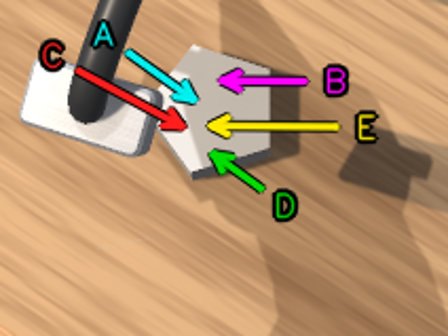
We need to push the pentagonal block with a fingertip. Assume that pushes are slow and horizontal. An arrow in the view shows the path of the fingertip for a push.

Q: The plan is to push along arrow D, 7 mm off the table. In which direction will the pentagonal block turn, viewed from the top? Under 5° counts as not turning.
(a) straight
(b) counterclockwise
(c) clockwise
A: c
